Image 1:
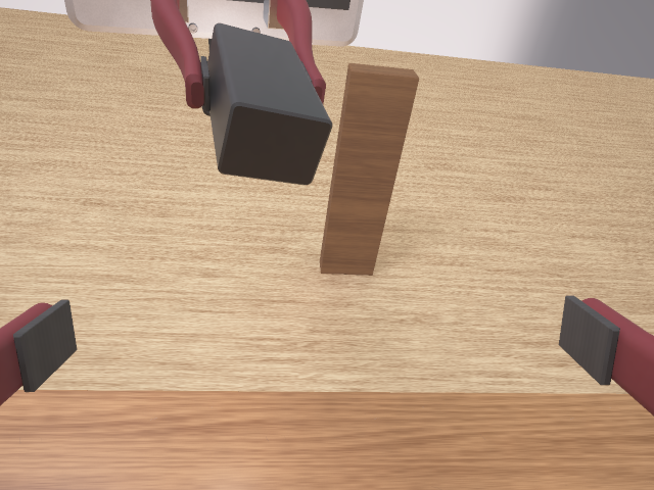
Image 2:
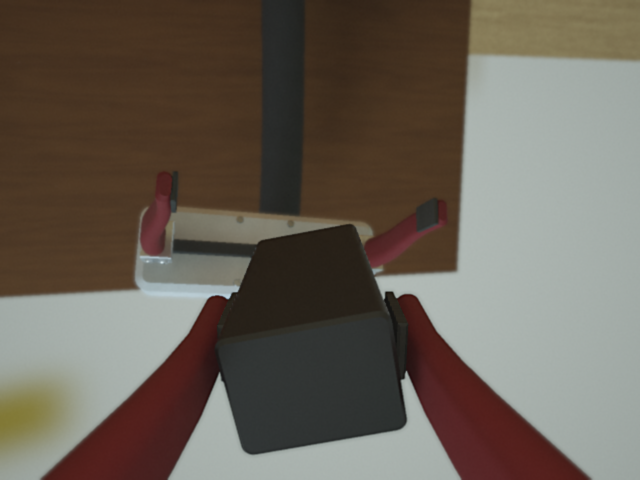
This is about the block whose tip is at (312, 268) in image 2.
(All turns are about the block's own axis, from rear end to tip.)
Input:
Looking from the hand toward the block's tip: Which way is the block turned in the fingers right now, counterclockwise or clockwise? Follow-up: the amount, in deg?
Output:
11° counterclockwise

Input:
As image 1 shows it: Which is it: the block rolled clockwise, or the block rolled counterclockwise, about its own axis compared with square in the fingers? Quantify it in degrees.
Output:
11° clockwise

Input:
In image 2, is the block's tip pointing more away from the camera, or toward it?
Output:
Away

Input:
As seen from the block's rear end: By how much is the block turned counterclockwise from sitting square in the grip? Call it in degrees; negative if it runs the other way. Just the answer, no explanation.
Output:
11

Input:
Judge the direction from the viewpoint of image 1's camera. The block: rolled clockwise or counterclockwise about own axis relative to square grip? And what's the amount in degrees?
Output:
11° clockwise
